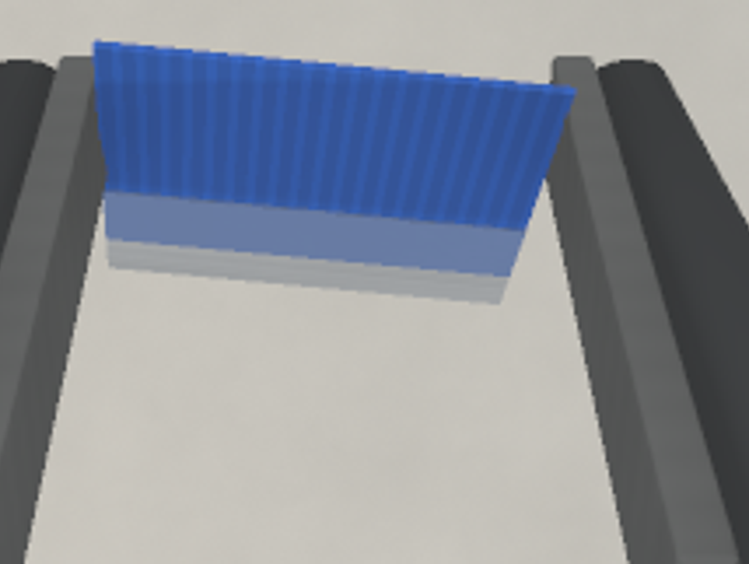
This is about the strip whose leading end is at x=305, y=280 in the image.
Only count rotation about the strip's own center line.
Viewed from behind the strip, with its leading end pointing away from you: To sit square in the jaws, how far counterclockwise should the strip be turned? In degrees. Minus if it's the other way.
4
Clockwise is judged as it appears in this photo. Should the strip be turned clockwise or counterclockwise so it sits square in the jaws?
Counterclockwise
